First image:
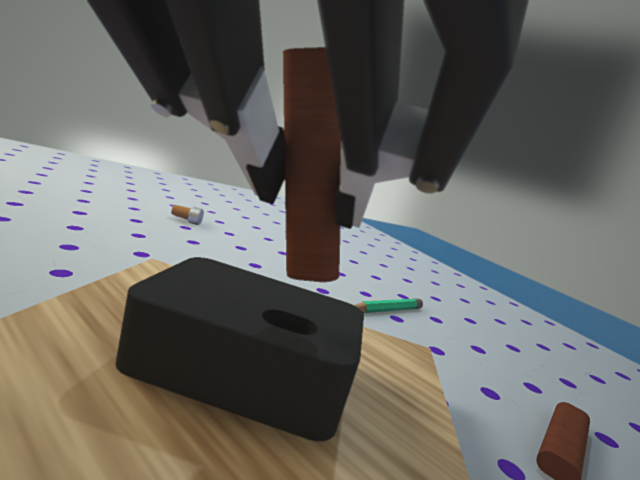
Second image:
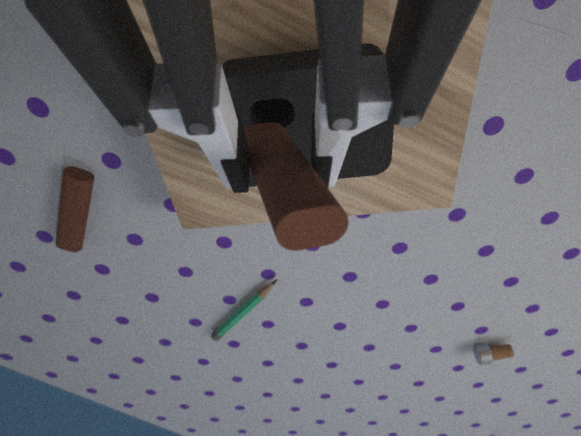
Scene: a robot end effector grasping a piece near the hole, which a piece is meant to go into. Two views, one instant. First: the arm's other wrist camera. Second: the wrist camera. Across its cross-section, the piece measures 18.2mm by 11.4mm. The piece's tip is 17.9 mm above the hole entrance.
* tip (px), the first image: (312, 275)
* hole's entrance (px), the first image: (290, 321)
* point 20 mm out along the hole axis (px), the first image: (305, 268)
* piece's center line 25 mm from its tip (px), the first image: (313, 202)
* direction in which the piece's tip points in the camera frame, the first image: [-0.01, 0.96, 0.28]
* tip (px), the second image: (263, 137)
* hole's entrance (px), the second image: (271, 114)
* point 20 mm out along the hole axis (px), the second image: (269, 134)
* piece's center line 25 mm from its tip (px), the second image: (276, 160)
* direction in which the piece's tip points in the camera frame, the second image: [-0.23, -0.50, 0.83]
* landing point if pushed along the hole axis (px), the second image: (265, 119)
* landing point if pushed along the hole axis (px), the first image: (299, 322)
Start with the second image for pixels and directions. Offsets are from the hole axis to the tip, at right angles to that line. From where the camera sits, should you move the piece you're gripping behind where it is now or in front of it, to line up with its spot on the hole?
In front
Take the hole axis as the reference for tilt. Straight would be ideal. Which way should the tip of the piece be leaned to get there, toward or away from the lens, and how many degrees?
Toward the lens, 9°
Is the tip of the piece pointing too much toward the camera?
No
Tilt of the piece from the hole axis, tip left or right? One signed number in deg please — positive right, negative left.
-12
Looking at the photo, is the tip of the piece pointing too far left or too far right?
It's pointing too far left.
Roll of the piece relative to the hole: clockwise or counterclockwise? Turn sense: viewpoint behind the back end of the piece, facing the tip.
clockwise
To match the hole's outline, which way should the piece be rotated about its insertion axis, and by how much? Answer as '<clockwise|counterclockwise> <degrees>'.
counterclockwise 4
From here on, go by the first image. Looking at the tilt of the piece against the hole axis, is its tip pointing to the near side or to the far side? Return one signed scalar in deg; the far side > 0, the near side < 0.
4
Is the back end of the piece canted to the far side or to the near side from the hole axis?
near side
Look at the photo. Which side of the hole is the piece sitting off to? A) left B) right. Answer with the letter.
B
